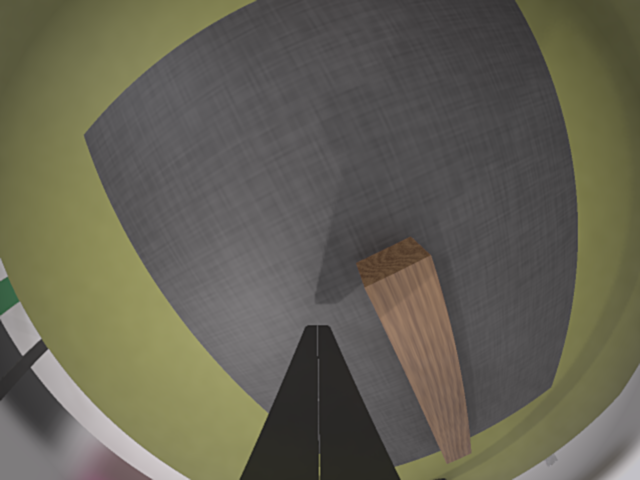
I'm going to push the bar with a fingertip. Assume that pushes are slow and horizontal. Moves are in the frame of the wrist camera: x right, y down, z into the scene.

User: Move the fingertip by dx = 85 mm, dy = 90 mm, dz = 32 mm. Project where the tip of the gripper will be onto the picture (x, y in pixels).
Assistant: [432, 415]

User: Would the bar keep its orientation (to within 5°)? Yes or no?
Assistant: Yes

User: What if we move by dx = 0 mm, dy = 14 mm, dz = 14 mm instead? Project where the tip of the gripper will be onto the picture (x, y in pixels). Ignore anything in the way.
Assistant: [317, 343]

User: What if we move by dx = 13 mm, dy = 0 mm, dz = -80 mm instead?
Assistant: [382, 459]

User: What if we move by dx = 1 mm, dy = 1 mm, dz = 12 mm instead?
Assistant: [319, 322]
